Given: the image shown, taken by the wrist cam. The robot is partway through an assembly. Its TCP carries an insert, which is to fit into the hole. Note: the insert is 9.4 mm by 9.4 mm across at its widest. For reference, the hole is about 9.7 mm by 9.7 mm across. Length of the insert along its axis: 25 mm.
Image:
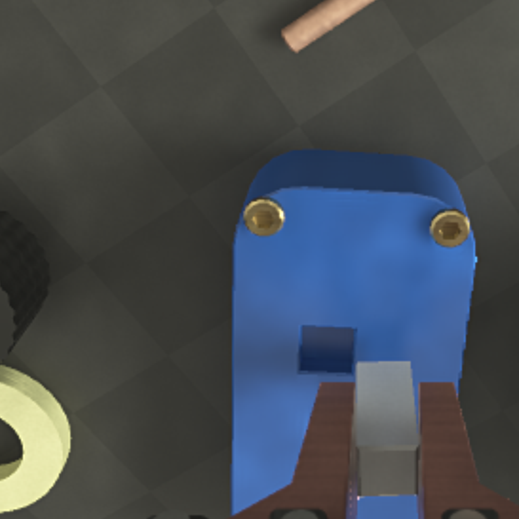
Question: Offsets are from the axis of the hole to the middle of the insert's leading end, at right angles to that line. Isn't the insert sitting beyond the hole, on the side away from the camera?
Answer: Yes

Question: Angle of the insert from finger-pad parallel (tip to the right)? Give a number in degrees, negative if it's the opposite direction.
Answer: -2

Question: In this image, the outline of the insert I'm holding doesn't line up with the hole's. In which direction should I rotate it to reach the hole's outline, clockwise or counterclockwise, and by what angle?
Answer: Clockwise, 5°.

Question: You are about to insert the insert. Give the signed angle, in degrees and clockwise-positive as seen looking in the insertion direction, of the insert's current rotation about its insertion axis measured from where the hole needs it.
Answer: -5°

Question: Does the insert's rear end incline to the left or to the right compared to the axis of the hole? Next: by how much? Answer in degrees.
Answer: 0 deg

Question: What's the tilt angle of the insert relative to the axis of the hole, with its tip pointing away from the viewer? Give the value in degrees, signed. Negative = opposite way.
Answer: 1

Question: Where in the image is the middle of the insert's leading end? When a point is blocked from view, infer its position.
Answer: (383, 382)

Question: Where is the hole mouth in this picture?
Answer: (326, 351)

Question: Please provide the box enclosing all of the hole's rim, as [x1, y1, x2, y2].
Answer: [299, 326, 354, 374]

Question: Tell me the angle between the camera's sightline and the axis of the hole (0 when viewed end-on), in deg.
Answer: 32 deg

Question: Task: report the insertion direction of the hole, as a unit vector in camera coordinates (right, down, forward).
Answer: [-0.04, -0.40, 0.91]

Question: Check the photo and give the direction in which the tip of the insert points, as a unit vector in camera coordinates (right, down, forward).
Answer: [-0.04, -0.38, 0.92]

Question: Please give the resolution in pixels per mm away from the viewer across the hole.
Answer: 4.7

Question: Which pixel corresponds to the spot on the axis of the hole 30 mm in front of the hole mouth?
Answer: (319, 454)

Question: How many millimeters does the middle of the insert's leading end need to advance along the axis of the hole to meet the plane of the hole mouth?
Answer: 7.0 mm

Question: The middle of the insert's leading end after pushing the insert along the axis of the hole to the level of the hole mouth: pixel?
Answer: (382, 361)

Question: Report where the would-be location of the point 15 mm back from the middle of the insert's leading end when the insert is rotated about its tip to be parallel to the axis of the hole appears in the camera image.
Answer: (385, 434)
